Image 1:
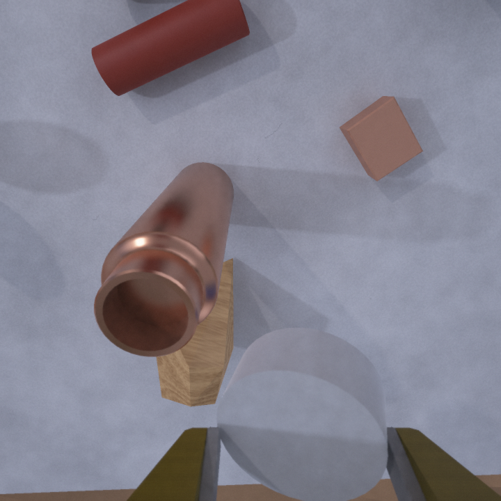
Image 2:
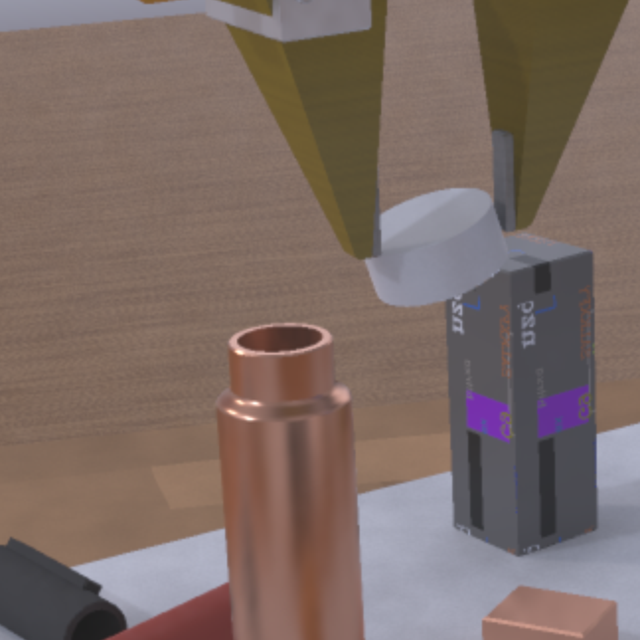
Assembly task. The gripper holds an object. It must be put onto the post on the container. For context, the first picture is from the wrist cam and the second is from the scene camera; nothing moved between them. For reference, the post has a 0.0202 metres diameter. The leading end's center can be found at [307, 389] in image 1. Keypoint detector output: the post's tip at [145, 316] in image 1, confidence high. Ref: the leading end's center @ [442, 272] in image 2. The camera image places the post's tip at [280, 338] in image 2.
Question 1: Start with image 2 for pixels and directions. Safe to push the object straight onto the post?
Not yet. Swing the object's rear end 16° right and 7° away from the camera, pivoting on its leading end. Move the object 31 mm left and 5 mm toward the camera. Then push it straight on.
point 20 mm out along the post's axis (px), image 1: [109, 394]
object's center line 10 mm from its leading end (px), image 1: [297, 434]
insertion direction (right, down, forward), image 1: [0.00, -0.39, 0.92]
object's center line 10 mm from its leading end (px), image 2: [426, 226]
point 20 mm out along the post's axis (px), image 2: [273, 237]
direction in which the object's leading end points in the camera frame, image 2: [0.35, 0.85, 0.40]
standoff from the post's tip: 10 mm
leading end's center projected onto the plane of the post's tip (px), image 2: [444, 321]
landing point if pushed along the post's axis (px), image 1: [301, 353]
